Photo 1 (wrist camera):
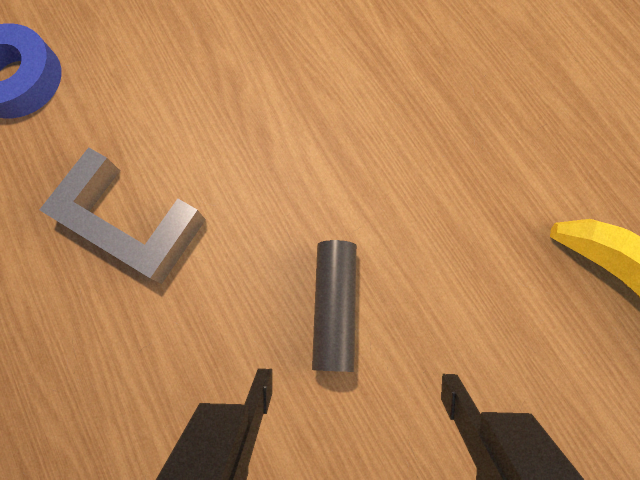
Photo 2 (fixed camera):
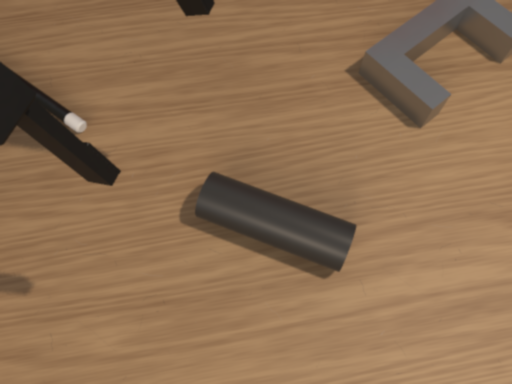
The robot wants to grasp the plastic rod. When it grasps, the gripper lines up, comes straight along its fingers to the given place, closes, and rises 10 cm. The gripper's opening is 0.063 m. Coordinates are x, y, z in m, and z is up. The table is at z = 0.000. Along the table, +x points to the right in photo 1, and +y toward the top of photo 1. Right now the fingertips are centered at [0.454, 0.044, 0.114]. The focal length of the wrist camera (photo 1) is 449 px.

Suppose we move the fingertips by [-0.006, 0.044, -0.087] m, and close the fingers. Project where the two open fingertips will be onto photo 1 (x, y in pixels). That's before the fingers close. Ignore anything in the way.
[282, 297] and [389, 300]

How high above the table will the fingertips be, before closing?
0.027 m

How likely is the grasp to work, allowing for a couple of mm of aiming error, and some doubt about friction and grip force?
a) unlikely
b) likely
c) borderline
a

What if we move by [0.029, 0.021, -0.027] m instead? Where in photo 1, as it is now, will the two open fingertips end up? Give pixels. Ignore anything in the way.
[345, 330] and [488, 334]

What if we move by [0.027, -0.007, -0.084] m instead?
[339, 390] and [455, 393]

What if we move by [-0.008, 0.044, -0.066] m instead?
[275, 292] and [391, 295]

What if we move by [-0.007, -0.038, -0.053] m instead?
[269, 462] and [404, 466]

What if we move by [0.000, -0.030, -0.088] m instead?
[290, 433] and [406, 437]

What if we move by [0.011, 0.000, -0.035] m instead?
[305, 378] and [446, 383]

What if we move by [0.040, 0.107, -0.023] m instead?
[367, 149] and [498, 151]

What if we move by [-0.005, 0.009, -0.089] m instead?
[282, 360] and [393, 363]
